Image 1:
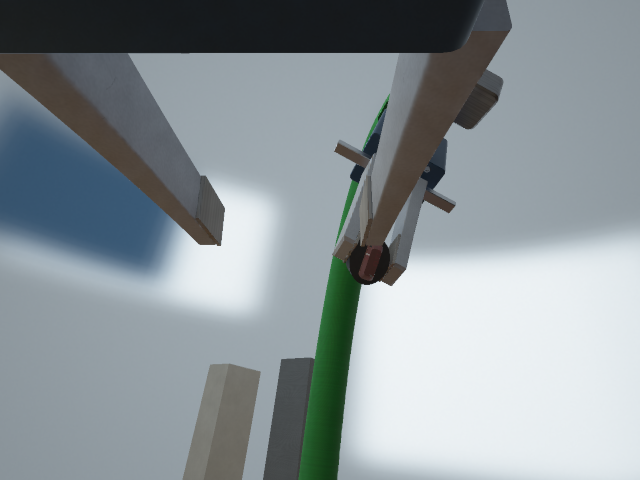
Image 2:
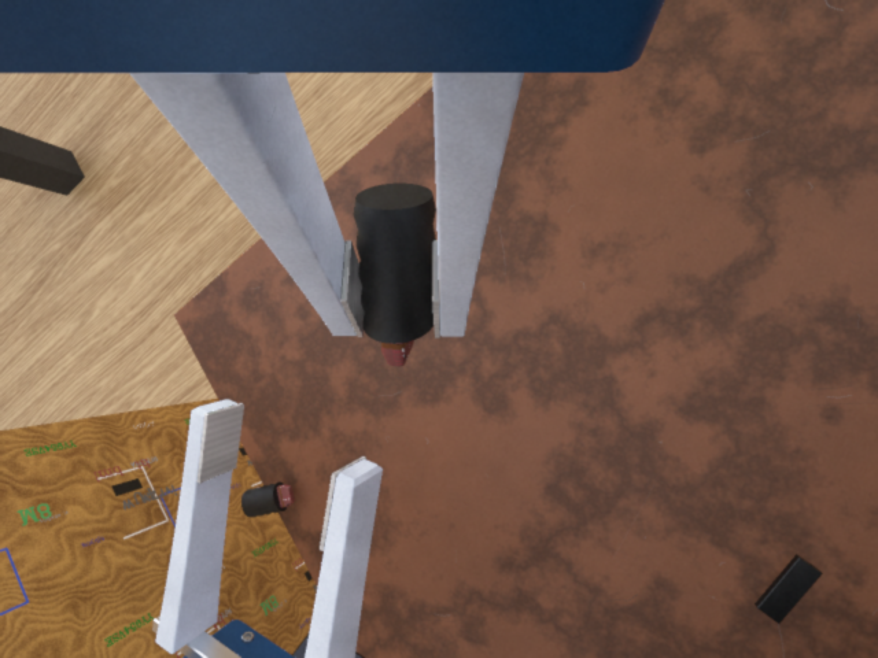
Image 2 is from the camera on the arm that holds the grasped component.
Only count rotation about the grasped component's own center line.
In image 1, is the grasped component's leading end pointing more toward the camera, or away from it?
Toward

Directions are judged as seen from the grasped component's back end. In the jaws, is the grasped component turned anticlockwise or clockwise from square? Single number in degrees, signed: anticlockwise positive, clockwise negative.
-9.4

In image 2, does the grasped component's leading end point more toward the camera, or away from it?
Away

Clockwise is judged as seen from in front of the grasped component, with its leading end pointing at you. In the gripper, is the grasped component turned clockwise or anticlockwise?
Anticlockwise

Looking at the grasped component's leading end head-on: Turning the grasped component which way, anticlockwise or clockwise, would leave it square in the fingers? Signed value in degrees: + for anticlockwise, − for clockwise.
-9.4
